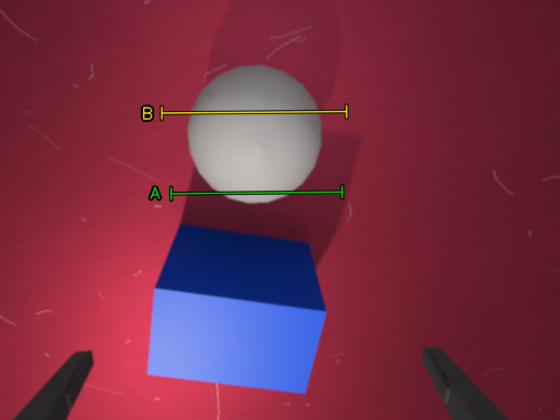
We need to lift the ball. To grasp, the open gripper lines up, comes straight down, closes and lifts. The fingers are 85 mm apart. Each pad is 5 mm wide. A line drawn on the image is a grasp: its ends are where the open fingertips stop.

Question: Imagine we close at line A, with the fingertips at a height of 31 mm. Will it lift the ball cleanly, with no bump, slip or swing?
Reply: No
